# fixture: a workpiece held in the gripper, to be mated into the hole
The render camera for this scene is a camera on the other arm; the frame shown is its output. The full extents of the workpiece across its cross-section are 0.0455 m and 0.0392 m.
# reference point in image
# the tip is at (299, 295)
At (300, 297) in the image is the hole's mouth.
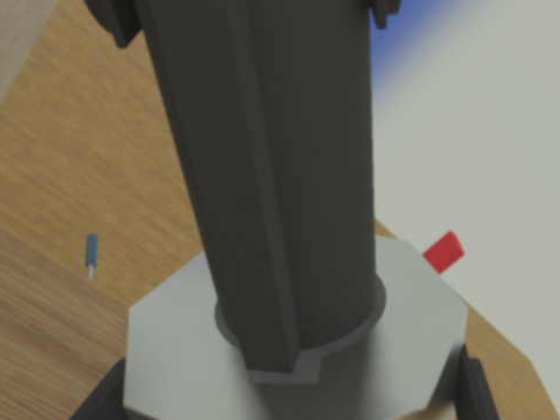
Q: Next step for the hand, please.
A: Twist the workpiece 6 degrees anticlockwise, as seen from its tail end. Then guide it straight in.
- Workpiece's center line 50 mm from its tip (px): (269, 91)
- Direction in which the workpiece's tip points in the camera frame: [0.06, 0.81, 0.58]
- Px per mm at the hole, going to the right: 3.9
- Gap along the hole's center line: 1 mm
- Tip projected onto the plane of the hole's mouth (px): (299, 298)
